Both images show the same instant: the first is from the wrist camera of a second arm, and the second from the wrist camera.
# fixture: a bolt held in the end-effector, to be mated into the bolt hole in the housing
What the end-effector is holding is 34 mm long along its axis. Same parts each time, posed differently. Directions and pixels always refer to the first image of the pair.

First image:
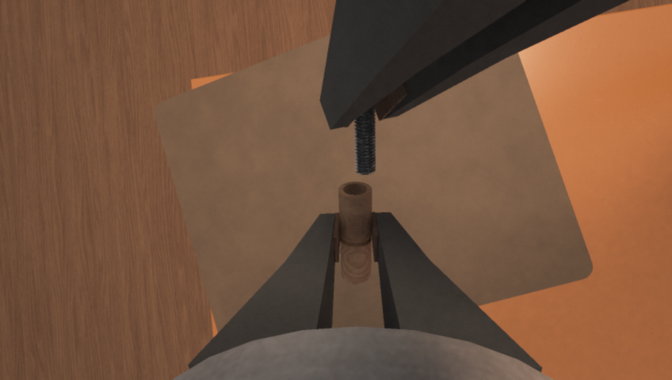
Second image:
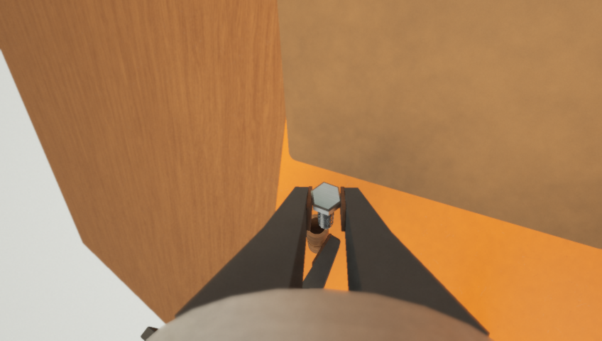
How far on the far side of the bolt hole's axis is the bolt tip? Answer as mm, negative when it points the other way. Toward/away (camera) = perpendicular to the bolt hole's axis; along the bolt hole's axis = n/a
2.5
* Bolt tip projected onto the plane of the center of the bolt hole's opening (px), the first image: (365,186)

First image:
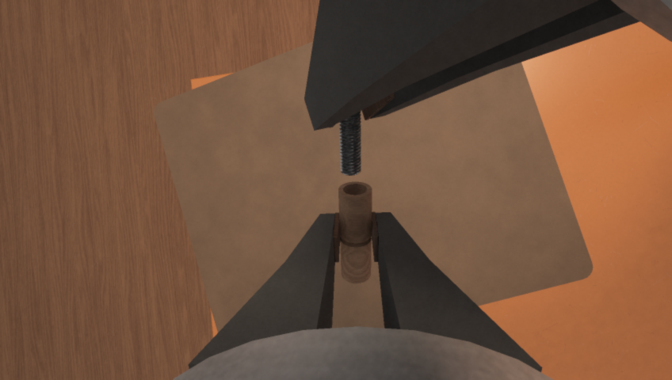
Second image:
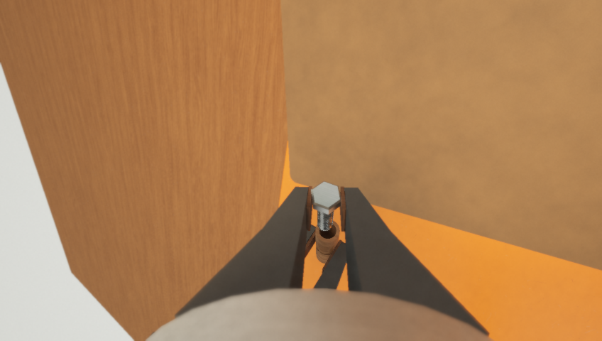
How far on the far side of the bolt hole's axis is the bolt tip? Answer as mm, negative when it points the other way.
-0.4
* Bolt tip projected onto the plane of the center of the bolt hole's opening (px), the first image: (351,189)

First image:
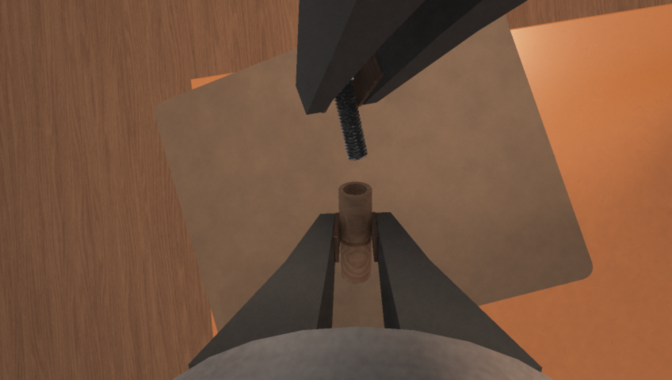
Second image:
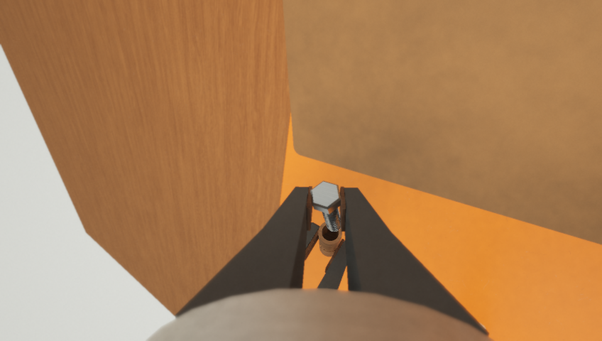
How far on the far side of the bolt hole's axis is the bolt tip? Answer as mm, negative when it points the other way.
1.8
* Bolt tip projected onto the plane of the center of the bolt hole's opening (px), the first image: (358,187)
